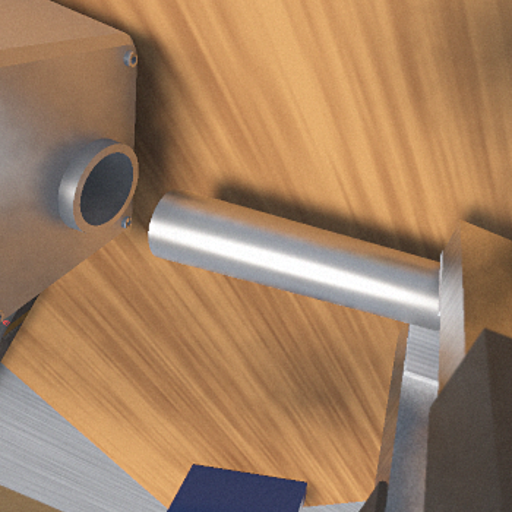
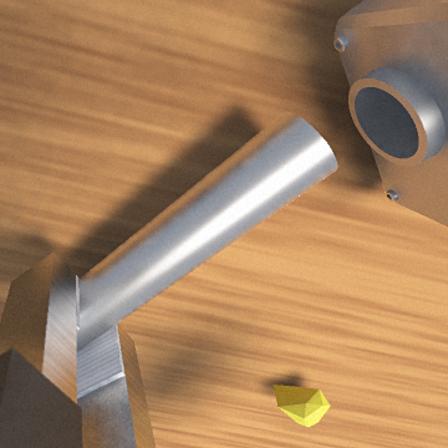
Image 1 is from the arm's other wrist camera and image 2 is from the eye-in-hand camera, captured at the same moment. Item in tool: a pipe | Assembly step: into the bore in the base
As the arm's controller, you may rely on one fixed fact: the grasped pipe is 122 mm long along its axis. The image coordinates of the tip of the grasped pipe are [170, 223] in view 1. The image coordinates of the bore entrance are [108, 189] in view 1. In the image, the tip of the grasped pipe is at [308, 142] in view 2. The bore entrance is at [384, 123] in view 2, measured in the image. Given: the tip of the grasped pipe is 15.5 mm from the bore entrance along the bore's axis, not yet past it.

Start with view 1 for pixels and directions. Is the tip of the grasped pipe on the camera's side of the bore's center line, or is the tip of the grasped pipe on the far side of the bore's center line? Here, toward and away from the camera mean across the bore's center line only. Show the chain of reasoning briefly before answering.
View 1: tip at [170, 223], bore at [108, 189]
View 2: tip at [308, 142], bore at [384, 123]
Let g be the gap along the axis, d the offset away from view 1's camera, and s the offset downward in view 1
s ≈ 3.0 mm
In view 1 it looks 16.4 mm out along the axis: 0.89 g + 0.46 d - 0.01 s = 16.4
In view 2 it looks -6.5 mm across the axis (down is positive): -0.93 d - 0.36 s = -6.5
Solving: g = 15.4 mm, d = 5.8 mm
=> far side

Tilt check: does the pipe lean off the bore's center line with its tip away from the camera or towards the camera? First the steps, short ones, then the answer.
If it were straight, the pipe would be seen about 69° from end-on
It's seen about 65° from end-on
Its back end leans 69 - 65 = 4° towards the camera, so its tip points away from the camera
=> away

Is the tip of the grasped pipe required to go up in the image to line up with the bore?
yes
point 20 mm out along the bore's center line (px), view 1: [182, 216]
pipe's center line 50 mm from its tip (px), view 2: [159, 254]
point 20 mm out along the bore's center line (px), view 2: [304, 172]
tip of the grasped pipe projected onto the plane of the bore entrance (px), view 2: [370, 102]
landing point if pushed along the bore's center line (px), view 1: [115, 203]

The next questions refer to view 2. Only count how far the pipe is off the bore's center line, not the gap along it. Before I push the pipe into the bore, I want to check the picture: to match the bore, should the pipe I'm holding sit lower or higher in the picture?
lower

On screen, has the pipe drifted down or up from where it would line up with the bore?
Up
